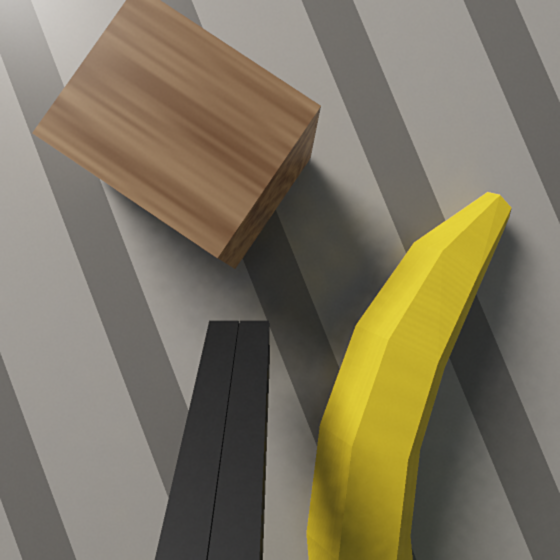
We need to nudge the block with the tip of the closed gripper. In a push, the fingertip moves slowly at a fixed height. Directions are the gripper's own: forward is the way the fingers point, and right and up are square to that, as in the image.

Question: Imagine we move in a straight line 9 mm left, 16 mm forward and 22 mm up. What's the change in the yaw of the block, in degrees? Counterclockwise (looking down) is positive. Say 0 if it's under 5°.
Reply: 0

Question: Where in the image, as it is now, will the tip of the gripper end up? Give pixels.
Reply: (205, 224)
